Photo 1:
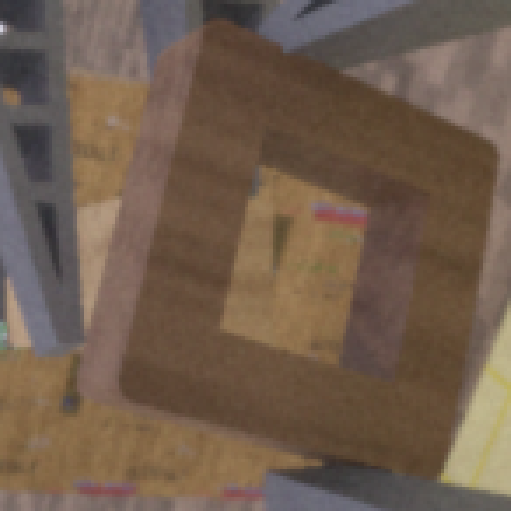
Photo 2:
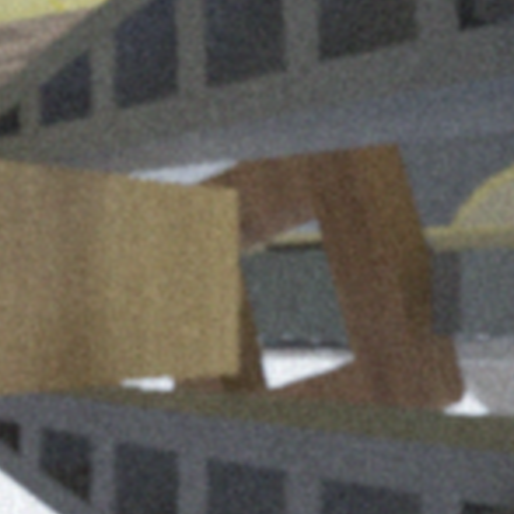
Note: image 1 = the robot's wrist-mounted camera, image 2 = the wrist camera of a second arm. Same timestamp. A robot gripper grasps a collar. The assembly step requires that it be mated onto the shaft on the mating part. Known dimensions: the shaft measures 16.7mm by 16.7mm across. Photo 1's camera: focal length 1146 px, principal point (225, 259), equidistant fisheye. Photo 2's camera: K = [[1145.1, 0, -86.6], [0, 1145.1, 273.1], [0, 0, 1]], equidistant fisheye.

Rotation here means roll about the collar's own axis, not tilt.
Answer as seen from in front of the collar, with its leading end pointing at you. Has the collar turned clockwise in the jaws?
No

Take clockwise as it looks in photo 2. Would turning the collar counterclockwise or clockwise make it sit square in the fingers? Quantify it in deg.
17° clockwise

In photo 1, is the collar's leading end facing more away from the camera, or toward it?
Away

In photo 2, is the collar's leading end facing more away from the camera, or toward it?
Toward
